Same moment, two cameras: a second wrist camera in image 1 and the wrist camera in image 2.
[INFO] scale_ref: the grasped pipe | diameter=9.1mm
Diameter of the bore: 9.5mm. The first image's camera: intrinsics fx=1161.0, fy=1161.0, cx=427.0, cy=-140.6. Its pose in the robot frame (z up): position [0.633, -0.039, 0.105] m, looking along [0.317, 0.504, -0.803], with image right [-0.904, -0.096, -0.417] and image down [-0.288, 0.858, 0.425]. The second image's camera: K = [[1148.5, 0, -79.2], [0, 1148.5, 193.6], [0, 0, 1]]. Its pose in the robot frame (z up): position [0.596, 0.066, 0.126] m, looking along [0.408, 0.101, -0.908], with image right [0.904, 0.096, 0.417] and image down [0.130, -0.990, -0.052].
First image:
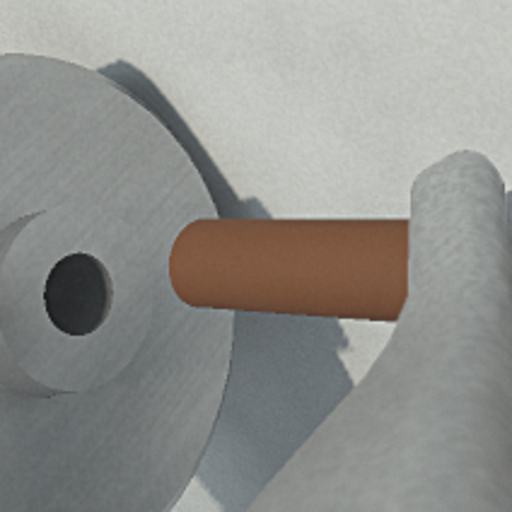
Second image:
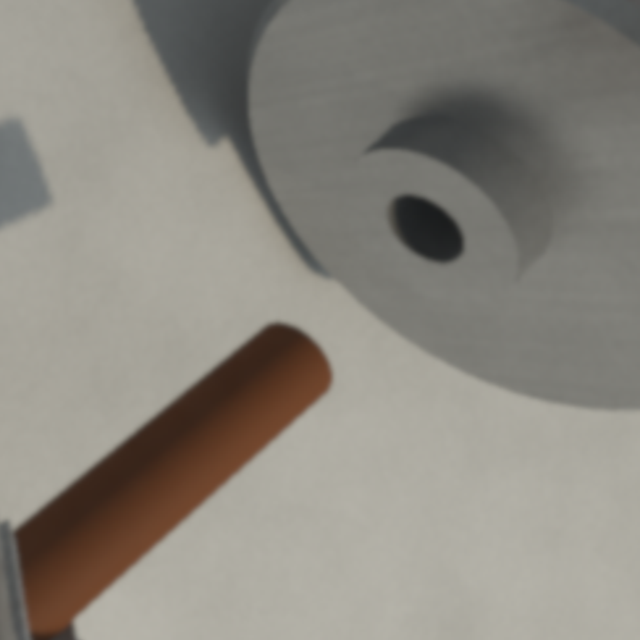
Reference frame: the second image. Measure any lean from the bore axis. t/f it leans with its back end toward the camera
true
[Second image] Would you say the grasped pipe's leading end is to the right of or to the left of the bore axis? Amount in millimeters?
0.0 mm
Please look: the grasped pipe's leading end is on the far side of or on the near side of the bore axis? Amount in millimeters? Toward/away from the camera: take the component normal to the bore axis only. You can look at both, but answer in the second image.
0.0 mm
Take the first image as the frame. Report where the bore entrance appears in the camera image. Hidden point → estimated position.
[79, 293]
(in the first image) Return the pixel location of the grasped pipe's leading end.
[203, 262]
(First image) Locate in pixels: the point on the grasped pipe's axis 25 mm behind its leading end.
[370, 268]
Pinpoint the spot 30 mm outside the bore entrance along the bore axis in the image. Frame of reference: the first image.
[240, 252]
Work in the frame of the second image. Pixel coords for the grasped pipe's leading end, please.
[294, 360]
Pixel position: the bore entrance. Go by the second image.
[424, 228]
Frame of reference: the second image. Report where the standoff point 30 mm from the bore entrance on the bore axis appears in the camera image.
[256, 397]
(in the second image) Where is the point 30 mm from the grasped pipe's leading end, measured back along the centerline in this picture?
[98, 526]
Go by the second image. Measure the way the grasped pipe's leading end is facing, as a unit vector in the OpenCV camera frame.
[0.75, -0.44, 0.49]
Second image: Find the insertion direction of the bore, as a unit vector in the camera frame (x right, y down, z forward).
[0.74, -0.56, 0.37]
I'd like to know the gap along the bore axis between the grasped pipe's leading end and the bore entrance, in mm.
23.8 mm
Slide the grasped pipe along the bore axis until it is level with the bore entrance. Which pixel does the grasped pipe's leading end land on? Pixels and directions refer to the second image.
[425, 229]
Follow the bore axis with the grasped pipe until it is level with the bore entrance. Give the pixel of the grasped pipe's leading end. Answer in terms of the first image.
[78, 293]
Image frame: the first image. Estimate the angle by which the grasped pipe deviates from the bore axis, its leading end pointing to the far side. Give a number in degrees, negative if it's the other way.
1
